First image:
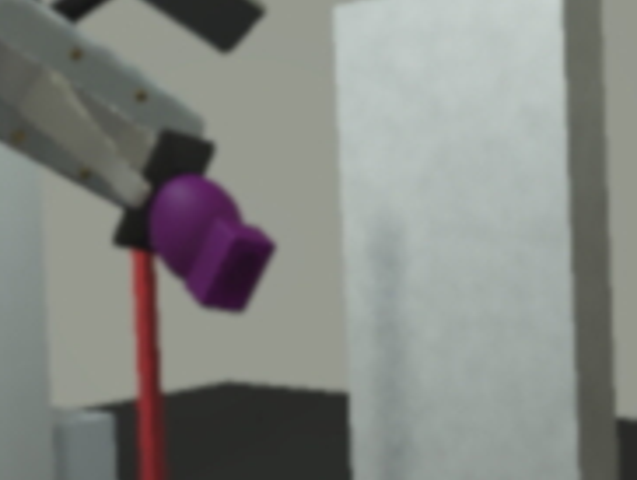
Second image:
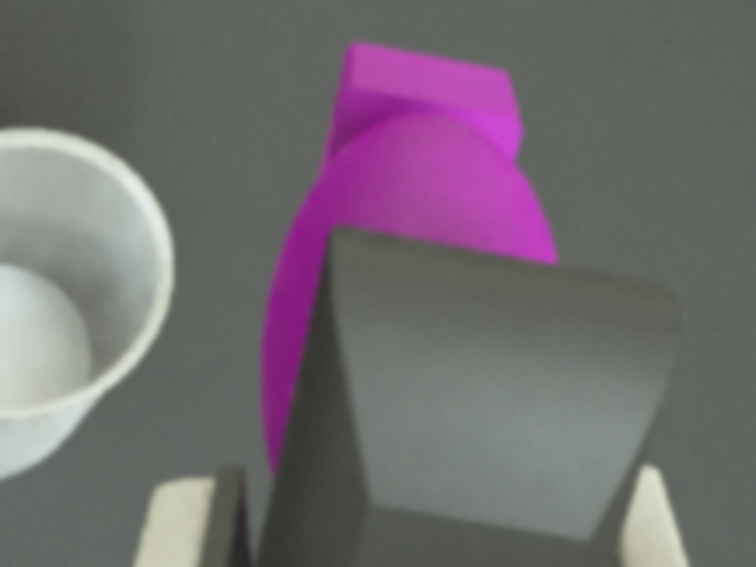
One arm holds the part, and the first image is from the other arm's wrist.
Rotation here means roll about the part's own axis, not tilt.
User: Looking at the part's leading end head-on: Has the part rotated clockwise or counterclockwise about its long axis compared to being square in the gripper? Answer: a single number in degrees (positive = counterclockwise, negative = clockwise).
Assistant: 14

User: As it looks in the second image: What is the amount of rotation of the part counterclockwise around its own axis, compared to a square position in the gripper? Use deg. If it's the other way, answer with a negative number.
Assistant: -14

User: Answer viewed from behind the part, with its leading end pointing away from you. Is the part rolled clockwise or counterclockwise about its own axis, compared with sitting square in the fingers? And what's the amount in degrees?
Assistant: 14° clockwise

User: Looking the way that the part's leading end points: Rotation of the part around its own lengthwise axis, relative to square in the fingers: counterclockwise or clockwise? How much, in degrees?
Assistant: 14° clockwise
